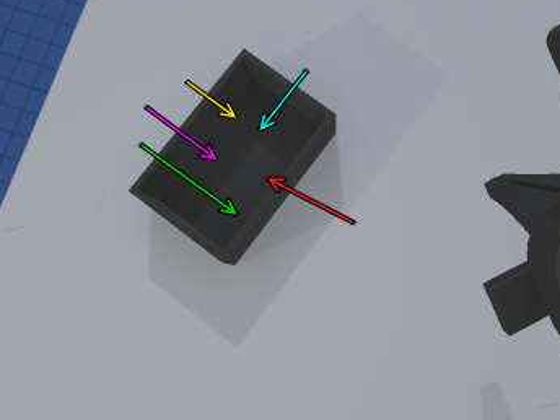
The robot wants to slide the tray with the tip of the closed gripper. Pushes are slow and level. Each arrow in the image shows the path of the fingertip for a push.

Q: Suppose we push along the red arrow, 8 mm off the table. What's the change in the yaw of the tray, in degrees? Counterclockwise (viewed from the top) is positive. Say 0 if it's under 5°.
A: 0
